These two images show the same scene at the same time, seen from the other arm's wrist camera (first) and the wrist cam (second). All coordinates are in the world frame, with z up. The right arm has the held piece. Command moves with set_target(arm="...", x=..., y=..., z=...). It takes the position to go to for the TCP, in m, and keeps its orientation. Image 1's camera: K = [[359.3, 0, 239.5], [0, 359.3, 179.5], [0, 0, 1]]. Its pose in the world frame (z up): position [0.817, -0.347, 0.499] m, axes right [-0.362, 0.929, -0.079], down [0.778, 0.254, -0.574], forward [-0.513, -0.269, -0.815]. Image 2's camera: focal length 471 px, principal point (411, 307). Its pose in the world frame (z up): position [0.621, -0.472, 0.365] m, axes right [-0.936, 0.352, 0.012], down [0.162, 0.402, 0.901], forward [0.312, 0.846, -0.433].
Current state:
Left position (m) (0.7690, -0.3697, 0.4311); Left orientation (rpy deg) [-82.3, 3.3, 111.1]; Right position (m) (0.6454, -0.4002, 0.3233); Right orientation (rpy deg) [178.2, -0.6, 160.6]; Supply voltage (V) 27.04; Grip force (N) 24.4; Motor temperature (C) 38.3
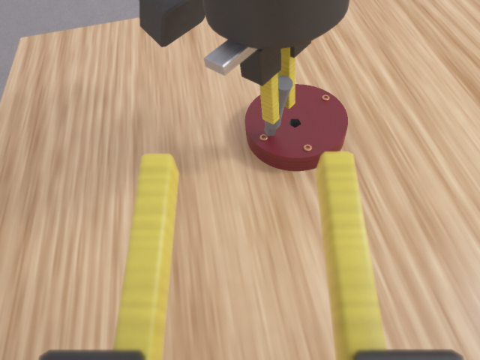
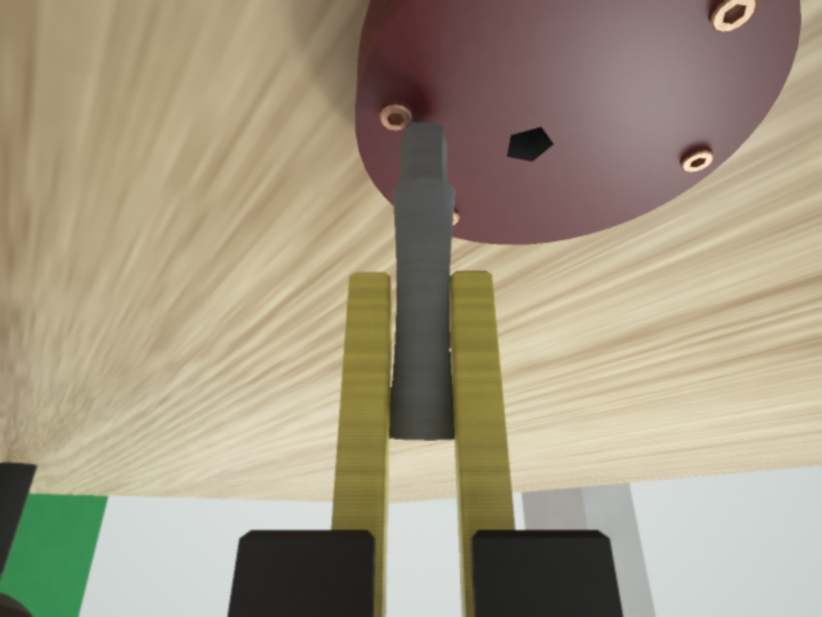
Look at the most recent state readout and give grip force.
24.4 N
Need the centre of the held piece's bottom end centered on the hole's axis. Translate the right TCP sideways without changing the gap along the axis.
set_target(arm="right", x=0.6274, y=-0.3859, z=0.3233)
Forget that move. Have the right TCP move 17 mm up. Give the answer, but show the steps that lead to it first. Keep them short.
Now at (0.6454, -0.4002, 0.3233)
Move by (0.0000, 0.0000, 0.0170)
x: 0.6454 + 0.0000 = 0.6454
y: -0.4002 + 0.0000 = -0.4002
z: 0.3233 + 0.0170 = 0.3403
Answer: set_target(arm="right", x=0.6454, y=-0.4002, z=0.3403)
